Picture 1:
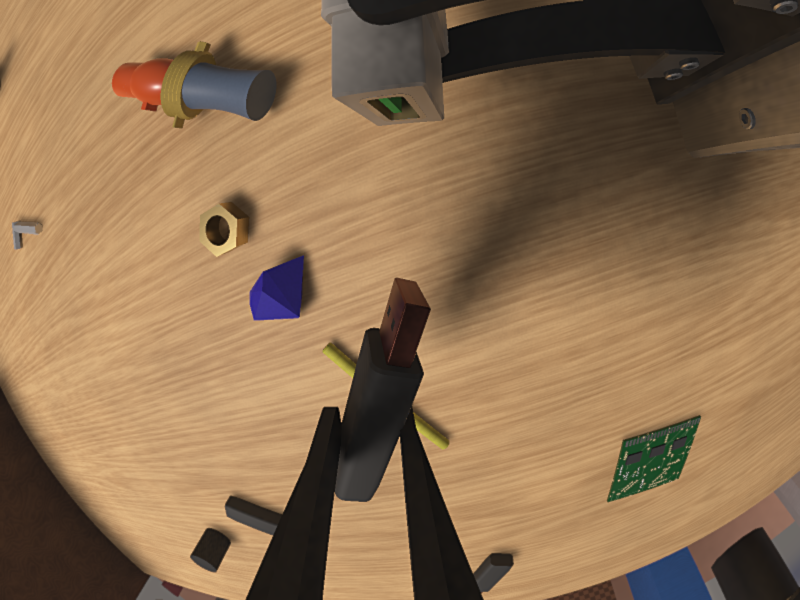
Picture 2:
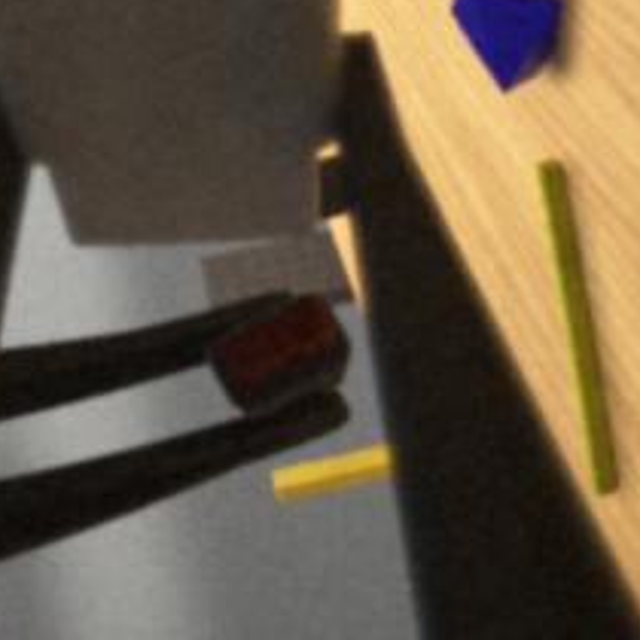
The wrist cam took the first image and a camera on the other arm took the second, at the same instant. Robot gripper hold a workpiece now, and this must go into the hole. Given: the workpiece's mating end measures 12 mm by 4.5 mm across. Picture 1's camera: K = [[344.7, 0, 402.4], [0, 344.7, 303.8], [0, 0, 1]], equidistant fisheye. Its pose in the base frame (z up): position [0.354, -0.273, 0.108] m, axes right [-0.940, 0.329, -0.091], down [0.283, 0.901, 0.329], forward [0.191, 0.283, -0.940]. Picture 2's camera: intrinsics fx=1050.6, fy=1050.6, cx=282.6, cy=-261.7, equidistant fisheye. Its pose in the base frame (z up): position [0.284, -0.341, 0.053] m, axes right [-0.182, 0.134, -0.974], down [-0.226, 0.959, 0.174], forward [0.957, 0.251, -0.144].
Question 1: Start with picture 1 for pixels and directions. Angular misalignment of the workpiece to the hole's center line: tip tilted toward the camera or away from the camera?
toward
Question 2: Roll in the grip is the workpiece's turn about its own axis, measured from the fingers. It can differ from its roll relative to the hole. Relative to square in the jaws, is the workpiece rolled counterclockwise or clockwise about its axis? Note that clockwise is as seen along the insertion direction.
clockwise
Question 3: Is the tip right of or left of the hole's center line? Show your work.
Tip at (411,291), hole at (395,109)
Gap along the axis ≈ 29.8 mm
Pushed straight in, it lands at (405,118)
Its miss has a component of 9.2 px right
Scale that way ≈ 6.34 px/mm
Offset = 9.2 / 6.34 = 1.5 mm
Answer: right
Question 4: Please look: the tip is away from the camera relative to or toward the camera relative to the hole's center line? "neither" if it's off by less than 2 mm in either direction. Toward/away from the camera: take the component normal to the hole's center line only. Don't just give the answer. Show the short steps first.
Picture 1: tip at (411,291), hole at (395,109)
Picture 2: tip at (274,338), hole at (192,184)
Let g be the gap along the axis, d the offset away from picture 1's camera, and s the offset to the right in picture 1
s ≈ 1.5 mm
In picture 1 it looks 30.2 mm out along the axis: 0.96 g + 0.28 d = 30.2
In picture 2 it looks 5.7 mm across the axis (right is positive): 0.99 d + 0.12 s = 5.7
Solving: g = 29.8 mm, d = 5.6 mm
Answer: away
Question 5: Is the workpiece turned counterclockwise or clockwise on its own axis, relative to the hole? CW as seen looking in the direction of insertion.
clockwise
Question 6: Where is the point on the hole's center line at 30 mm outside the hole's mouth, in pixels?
(403,301)
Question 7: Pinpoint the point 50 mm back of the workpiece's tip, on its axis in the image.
(353,473)
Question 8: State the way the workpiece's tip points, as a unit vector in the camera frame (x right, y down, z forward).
[0.27, -0.89, -0.37]
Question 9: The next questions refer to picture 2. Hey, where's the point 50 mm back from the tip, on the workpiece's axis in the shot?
(288,379)
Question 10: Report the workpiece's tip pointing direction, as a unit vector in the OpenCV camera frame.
[-0.03, -0.64, -0.76]
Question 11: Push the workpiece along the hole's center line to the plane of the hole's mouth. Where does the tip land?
(262,181)
